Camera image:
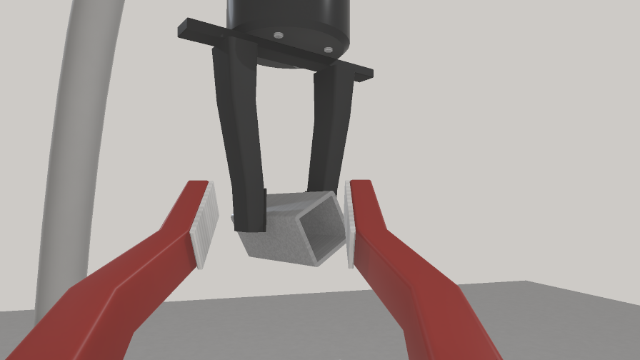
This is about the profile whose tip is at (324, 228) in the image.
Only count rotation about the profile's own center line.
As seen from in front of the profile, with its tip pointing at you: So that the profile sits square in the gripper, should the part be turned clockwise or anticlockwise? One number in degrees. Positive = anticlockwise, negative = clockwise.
-28
